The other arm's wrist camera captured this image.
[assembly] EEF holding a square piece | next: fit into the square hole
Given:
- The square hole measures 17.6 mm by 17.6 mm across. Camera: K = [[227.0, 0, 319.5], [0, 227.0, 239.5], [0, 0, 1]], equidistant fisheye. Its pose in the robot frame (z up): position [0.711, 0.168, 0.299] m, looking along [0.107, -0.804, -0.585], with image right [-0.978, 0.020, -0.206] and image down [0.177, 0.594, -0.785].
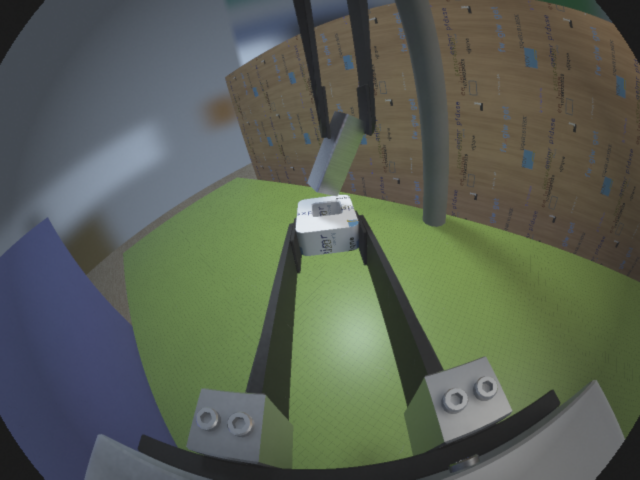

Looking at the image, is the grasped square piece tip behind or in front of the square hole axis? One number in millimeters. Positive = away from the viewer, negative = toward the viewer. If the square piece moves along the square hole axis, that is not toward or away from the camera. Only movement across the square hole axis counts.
5
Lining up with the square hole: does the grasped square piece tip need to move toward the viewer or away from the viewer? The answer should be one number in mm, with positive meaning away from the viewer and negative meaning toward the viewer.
-5
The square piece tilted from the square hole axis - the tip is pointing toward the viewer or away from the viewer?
Toward
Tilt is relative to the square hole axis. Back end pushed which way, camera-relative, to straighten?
Toward the camera.
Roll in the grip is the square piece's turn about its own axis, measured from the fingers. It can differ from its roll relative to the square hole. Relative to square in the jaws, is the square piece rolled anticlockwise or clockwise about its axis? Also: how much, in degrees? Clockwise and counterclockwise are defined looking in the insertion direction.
Anticlockwise, 19.9°
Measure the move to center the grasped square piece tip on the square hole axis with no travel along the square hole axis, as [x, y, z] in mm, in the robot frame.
[-1.1, 5.4, 0.0]
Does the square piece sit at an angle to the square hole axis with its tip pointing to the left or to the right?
Left
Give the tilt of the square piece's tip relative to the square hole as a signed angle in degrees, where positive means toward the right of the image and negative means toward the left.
-27.3°
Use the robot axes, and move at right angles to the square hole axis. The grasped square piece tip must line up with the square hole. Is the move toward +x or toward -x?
-x
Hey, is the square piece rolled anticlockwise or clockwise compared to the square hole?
Anticlockwise
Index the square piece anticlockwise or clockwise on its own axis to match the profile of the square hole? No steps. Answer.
Clockwise
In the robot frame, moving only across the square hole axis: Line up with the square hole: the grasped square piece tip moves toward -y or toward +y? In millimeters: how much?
+y, 5 mm
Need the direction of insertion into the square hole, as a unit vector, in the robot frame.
[0.09, 0.02, -1.00]
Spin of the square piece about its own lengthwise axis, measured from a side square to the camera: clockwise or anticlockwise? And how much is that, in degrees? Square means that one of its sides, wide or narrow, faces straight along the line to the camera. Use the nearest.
Anticlockwise, 30.7°
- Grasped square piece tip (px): [322, 189]
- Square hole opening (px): [326, 208]
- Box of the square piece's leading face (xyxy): [306, 182, 338, 196]
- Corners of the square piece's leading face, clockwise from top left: [306, 182], [327, 186], [338, 196], [316, 192]
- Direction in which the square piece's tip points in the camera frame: [-0.35, 0.82, 0.46]
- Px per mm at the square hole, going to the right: 1.6
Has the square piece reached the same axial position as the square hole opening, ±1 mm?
No
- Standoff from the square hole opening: 10 mm
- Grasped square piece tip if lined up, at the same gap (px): [324, 192]
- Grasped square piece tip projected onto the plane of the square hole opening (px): [324, 204]
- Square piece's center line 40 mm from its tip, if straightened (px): [313, 124]
